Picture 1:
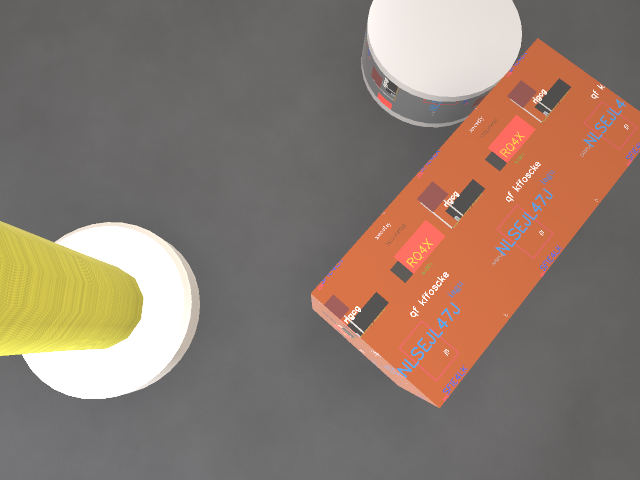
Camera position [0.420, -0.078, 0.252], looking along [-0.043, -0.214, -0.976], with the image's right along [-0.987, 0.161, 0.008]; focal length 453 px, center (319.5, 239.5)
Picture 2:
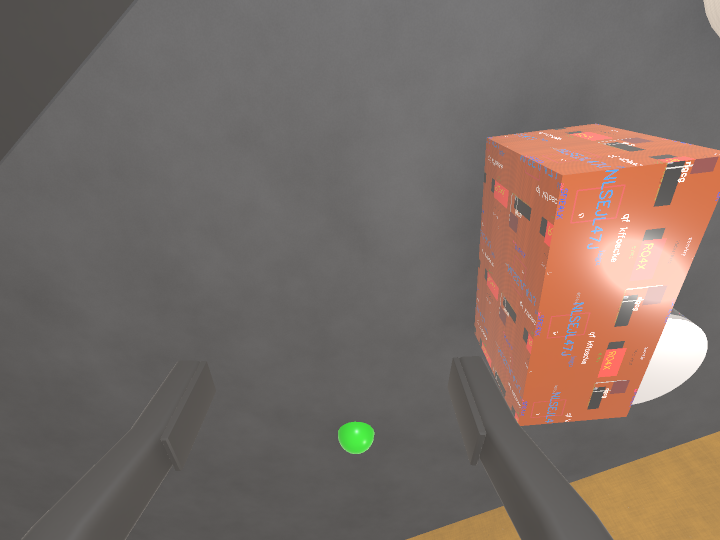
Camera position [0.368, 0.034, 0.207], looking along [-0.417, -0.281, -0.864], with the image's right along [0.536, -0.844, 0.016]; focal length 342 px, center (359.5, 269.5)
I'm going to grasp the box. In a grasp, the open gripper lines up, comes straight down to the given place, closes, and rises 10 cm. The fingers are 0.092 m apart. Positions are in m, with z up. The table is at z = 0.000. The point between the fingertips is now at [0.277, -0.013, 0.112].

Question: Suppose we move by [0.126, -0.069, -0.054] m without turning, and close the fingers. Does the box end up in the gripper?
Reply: Yes
